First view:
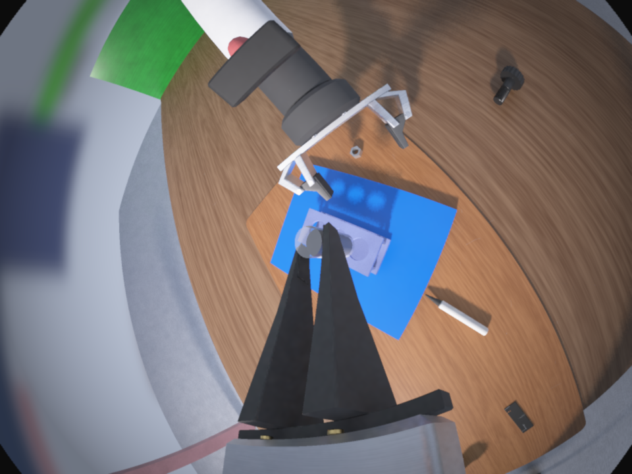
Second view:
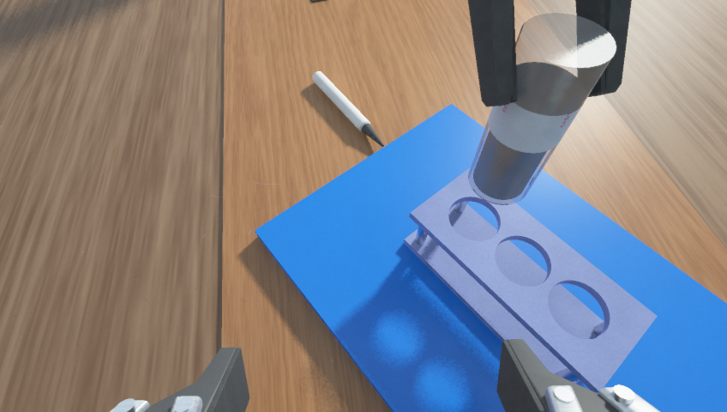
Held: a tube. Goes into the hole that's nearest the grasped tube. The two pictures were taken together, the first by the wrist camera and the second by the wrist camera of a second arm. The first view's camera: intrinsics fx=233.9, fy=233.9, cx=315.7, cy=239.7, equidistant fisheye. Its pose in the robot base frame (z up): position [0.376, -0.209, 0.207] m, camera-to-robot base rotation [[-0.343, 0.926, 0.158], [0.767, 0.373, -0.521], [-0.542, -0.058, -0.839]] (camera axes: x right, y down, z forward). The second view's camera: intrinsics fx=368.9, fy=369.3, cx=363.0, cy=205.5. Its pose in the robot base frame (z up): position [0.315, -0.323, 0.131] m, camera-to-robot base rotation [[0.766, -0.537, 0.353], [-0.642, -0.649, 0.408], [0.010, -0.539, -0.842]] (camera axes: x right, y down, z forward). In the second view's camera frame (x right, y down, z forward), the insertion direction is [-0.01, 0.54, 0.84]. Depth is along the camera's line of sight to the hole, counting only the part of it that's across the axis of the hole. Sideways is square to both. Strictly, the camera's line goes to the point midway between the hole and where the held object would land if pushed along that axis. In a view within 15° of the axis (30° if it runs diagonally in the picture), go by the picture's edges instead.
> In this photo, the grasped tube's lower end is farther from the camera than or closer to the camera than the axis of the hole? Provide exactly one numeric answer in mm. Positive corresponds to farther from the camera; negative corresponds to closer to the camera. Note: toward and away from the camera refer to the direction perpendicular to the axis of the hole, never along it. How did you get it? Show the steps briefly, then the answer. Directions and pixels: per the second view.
The second view: tip at [497, 181], hole at [474, 218]
The first view: tip at [343, 245], hole at [358, 249]
Let g be the gap along the axis, d the offset away from the second view's camera, and s the offset to the right in the second view
s ≈ 1.4 mm
In the second view it looks 15.4 mm out along the axis: 0.57 g + 0.82 d - 0.01 s = 15.4
In the first view it looks -2.3 mm across the axis (down is positive): 1.0 d - 0.02 s = -2.3
Solving: g = 30.3 mm, d = -2.3 mm
Answer: -2.3
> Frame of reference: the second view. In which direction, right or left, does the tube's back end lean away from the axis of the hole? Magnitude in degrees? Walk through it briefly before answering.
Tip at [497, 181]
50 mm back along its center line: [555, 61]
If it were straight, that would be at [561, 61]
The difference has a component of 4.9 px left
At about 4.25 px/mm, that's 4.9 / 4.25 = 1.2 mm
Its back end leans asin(1.2 / 50) = 1° that way, so its tip points right
Answer: left, 1 deg
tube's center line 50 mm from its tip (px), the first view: [312, 242]
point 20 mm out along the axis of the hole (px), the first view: [349, 248]
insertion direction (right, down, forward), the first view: [0.54, 0.06, 0.84]
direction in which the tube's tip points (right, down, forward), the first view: [0.52, 0.07, 0.85]
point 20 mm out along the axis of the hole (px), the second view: [487, 191]
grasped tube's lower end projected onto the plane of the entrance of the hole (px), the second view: [475, 223]
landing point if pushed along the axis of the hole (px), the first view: [357, 246]
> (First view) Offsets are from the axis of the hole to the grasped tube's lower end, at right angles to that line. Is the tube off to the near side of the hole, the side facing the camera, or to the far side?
far
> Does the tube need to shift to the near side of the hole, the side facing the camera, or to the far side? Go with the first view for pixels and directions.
near
